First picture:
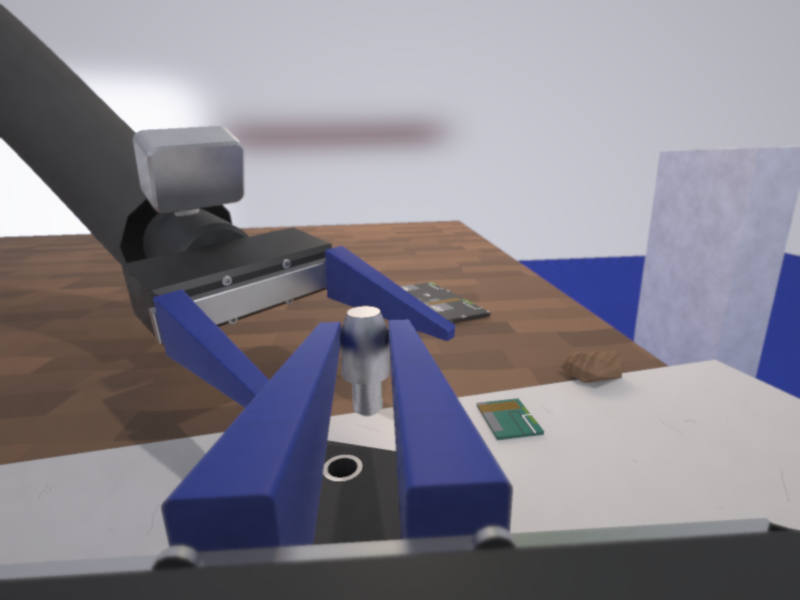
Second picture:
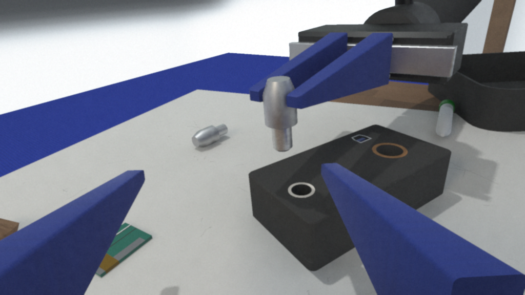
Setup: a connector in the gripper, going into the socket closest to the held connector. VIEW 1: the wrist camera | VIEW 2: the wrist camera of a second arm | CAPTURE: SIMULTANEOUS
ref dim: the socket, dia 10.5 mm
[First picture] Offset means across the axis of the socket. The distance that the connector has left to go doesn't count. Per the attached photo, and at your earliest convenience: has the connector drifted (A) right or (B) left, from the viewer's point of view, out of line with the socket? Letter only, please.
A

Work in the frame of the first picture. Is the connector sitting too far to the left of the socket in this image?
No
